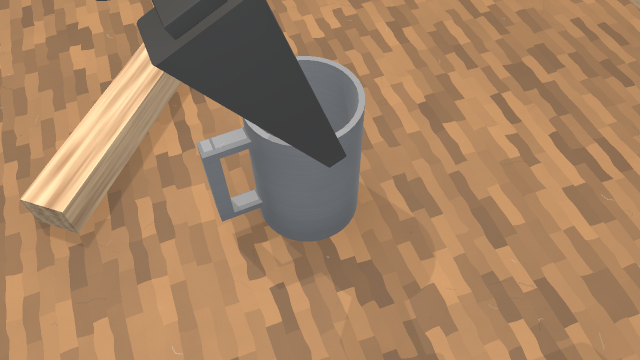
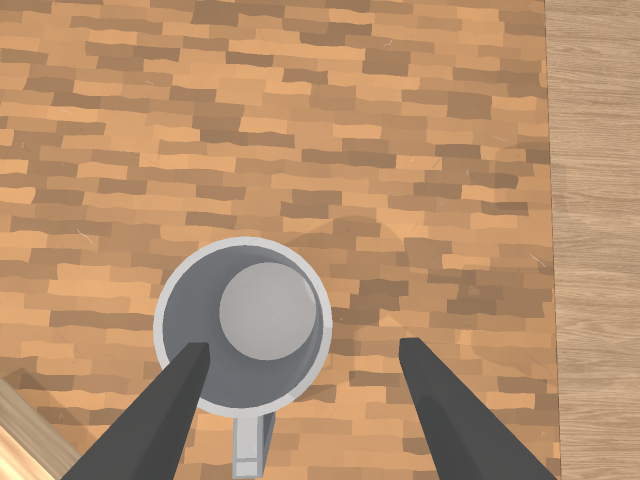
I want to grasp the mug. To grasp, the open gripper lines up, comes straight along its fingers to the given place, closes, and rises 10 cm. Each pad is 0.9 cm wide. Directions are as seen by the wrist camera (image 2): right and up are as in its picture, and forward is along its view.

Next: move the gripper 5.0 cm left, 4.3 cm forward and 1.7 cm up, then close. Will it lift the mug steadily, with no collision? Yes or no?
Yes

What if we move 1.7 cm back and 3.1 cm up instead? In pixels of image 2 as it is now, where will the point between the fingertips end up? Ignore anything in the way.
(303, 260)
